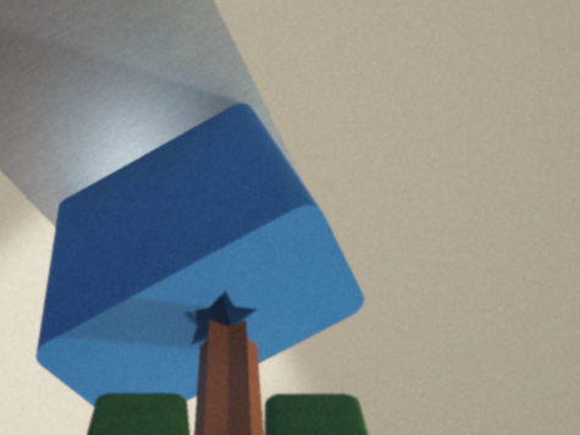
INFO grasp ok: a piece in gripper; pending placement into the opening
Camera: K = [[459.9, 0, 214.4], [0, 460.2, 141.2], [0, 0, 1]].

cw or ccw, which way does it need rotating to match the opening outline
ccw

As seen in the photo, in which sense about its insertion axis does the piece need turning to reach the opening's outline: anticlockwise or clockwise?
anticlockwise

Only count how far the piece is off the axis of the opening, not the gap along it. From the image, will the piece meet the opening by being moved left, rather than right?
Yes

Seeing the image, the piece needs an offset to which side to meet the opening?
The left

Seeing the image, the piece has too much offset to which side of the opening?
The right

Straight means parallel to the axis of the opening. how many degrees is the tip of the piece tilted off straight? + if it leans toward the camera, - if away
-7°

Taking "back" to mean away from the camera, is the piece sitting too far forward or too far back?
too far back

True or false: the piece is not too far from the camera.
False

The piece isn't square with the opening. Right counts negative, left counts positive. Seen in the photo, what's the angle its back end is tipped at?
12°

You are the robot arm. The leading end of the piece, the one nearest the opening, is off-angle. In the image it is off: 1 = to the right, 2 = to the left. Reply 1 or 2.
1

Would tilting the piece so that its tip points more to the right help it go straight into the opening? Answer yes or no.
no
